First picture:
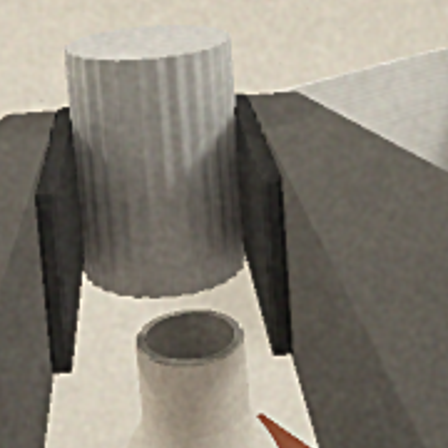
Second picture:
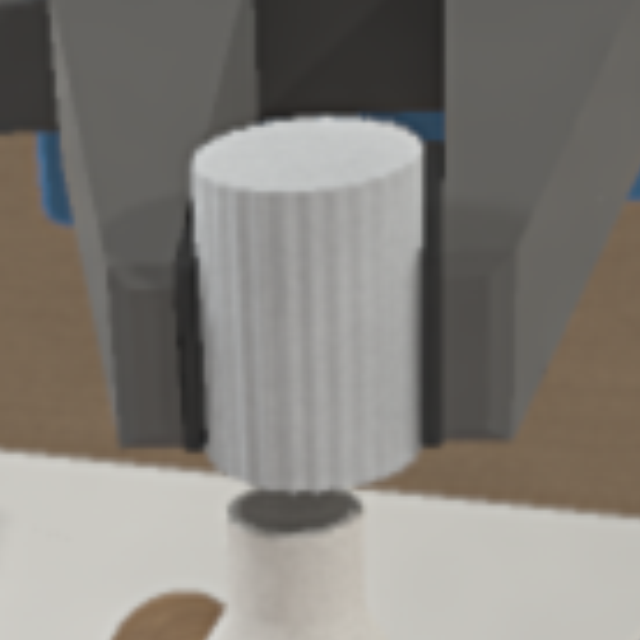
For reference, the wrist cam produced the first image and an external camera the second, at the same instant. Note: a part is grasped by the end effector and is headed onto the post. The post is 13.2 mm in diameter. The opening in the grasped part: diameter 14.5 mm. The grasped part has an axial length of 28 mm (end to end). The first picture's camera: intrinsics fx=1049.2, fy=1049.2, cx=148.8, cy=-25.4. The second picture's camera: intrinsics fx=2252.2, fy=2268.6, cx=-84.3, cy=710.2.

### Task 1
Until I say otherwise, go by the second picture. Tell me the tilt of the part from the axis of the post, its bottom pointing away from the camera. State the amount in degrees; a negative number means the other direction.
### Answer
2

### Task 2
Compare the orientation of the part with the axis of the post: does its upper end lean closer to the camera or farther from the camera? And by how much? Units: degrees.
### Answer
2 degrees closer

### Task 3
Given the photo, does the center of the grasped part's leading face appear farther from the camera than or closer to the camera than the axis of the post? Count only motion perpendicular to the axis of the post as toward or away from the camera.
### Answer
Closer

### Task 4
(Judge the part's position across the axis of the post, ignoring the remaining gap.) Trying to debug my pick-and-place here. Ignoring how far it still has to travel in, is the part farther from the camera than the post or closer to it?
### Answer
Closer
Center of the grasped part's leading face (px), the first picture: (164, 262)
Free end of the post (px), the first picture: (189, 335)
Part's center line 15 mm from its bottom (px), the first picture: (155, 143)
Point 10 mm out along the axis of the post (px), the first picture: (182, 257)
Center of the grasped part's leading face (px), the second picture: (314, 444)
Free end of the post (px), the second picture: (293, 508)
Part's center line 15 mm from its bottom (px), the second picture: (309, 291)
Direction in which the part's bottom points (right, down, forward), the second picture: [0.12, 0.85, 0.51]
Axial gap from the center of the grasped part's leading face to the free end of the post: 8 mm
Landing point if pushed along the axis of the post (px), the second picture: (315, 522)
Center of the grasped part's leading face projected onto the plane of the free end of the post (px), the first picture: (170, 322)
